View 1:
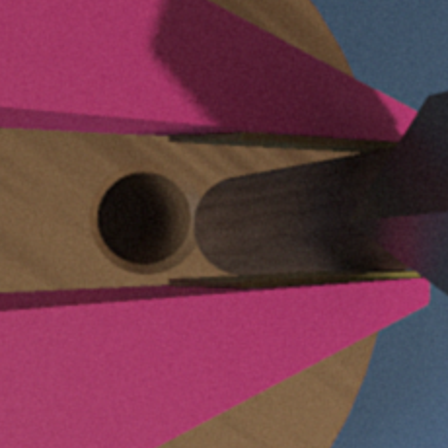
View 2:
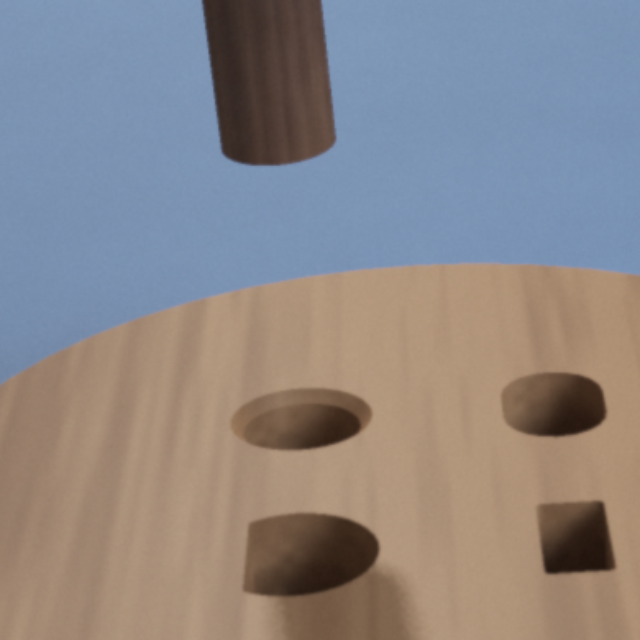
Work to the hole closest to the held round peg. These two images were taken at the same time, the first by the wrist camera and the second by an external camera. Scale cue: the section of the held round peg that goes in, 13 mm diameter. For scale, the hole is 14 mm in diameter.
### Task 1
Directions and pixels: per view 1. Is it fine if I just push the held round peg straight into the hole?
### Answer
No. Swing the held round peg's back end 3° toward the bottom of the picture, pivoting on its tip. Move the held round peg 0.9 mm toward the top of the picture and 1.3 mm toward the viewer. Then slide it straight in.
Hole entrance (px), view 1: (147, 218)
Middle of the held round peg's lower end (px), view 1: (242, 225)
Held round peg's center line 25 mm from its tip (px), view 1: (320, 217)
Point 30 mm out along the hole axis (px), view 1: (221, 218)
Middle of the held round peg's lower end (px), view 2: (278, 143)
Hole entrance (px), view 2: (301, 418)
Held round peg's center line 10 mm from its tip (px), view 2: (268, 60)
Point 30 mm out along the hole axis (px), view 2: (281, 180)
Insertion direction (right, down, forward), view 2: [0.03, 0.90, 0.43]
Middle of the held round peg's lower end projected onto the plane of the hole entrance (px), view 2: (301, 412)
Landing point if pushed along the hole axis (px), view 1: (156, 224)
